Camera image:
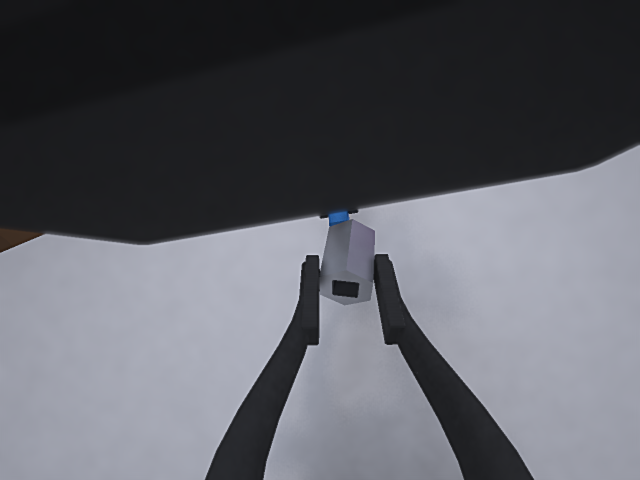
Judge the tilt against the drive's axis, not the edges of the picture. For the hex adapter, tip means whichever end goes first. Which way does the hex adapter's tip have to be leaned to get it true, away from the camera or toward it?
Away
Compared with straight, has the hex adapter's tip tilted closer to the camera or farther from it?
Closer to the camera.
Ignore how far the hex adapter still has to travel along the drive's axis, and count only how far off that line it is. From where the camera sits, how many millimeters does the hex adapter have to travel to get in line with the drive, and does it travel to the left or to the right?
4.7 mm, to the left
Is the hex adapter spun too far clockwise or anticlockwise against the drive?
clockwise
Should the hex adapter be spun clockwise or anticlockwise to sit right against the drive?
anticlockwise
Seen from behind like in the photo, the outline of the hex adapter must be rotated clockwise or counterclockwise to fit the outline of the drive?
counterclockwise
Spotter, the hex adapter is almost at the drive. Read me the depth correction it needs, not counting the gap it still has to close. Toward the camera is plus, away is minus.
-3.6 mm
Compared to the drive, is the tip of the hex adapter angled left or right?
Right.
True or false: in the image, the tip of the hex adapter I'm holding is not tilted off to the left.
True
